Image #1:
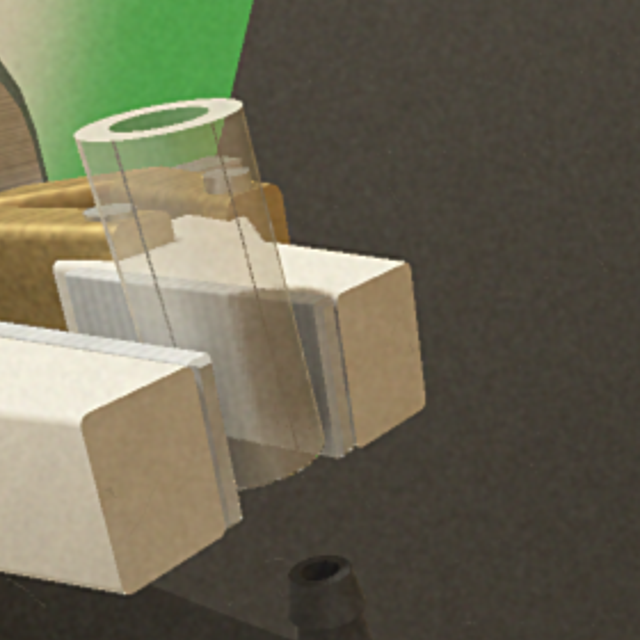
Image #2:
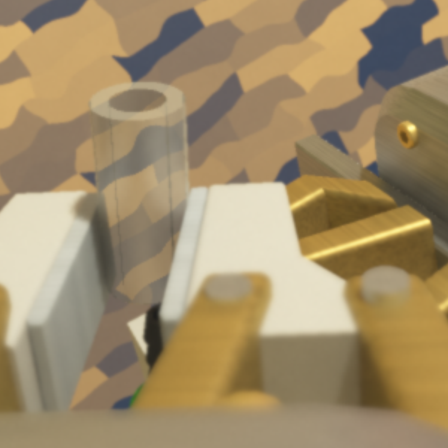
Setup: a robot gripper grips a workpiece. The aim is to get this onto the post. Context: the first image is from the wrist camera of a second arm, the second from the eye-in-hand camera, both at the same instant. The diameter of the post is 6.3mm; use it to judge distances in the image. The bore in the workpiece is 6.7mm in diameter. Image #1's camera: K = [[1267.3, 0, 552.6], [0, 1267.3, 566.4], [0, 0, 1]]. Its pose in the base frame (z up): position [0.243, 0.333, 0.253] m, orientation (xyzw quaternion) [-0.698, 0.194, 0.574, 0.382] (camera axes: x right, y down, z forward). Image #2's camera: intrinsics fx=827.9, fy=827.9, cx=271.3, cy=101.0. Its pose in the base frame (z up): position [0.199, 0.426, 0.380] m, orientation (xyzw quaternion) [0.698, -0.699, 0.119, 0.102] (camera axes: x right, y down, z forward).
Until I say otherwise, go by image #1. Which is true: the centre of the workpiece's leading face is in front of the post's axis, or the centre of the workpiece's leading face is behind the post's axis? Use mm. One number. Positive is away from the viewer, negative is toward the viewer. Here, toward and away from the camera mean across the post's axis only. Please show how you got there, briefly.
Image #1: leading end at [254, 457], post at [319, 570]
Image #2: leading end at [149, 279], post at [163, 313]
Let g be the gap along the axis, d the offset away from image #1's camera, and s the offset to the right in image #1
s ≈ -3.1 mm
In image #1 it looks 9.5 mm out along the axis: 0.88 g + 0.47 d + 0.01 s = 9.5
In image #2 it looks -1.3 mm across the axis (right is positive): -0.85 d - 0.53 s = -1.3
Solving: g = 9.0 mm, d = 3.5 mm
Final answer: 3.5
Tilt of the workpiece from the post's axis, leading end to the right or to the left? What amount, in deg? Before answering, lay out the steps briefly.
Leading end at [254, 457]
20 mm back along its center line: [181, 198]
If it were straight, that would be at [197, 195]
The difference has a component of 16.7 px to the left
At about 14.88 px/mm, that's 16.7 / 14.88 = 1.1 mm
Its tail end leans asin(1.1 / 20) = 3° that way, so its leading end points to the right
Final answer: 3° right
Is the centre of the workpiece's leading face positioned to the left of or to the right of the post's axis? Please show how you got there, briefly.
Leading end at [254, 457], post at [319, 570]
Gap along the axis ≈ 8.9 mm
Pushed straight on, it lands at [276, 558]
Its miss has a component of 40.1 px to the left
Scale that way ≈ 12.82 px/mm
Offset = 40.1 / 12.82 = 3.1 mm
Final answer: left
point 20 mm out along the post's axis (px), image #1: [271, 326]
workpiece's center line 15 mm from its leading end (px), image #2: [142, 177]
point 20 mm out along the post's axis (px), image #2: [149, 185]
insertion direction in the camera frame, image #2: [0.04, 0.92, 0.38]
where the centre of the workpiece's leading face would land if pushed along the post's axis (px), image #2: [155, 335]
